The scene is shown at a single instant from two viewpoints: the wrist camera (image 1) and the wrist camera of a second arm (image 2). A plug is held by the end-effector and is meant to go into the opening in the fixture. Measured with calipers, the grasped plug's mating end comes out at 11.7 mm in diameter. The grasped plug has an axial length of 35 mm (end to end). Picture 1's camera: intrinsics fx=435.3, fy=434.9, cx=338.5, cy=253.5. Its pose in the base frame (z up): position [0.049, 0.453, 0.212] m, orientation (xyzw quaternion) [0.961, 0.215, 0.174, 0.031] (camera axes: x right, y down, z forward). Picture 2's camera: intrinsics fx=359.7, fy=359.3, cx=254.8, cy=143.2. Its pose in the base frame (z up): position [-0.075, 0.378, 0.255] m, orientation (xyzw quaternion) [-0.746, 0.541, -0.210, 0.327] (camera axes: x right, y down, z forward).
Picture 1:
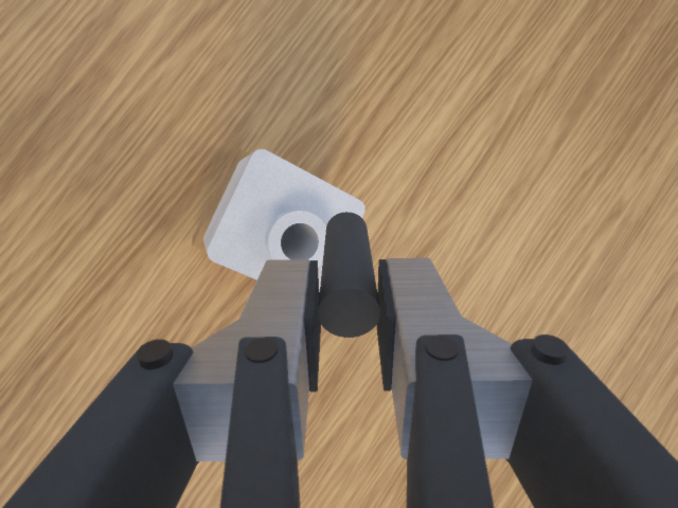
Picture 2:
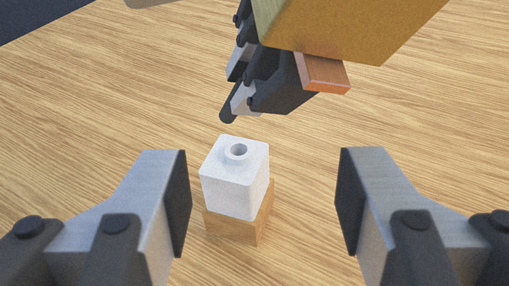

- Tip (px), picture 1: [346, 230]
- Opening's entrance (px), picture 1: [299, 242]
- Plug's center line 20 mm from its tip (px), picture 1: [347, 272]
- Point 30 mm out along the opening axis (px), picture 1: [328, 255]
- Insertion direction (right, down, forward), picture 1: [-0.32, -0.13, 0.94]
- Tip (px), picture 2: [226, 116]
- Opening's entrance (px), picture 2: [238, 149]
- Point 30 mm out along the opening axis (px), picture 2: [235, 116]
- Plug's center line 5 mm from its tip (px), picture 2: [229, 112]
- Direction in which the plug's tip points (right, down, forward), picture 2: [-0.39, 0.47, 0.79]
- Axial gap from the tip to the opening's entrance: 25 mm
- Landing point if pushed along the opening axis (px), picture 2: [229, 143]
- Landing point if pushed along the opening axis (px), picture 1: [320, 224]
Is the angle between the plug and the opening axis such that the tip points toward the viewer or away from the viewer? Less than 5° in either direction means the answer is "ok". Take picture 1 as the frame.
Away
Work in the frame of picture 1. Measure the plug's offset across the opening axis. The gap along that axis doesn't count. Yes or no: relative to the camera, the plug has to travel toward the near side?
Yes
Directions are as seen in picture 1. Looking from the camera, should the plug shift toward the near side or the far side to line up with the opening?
Near side
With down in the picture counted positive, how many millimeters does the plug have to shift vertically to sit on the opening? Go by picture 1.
8 mm
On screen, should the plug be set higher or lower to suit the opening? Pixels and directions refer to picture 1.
lower
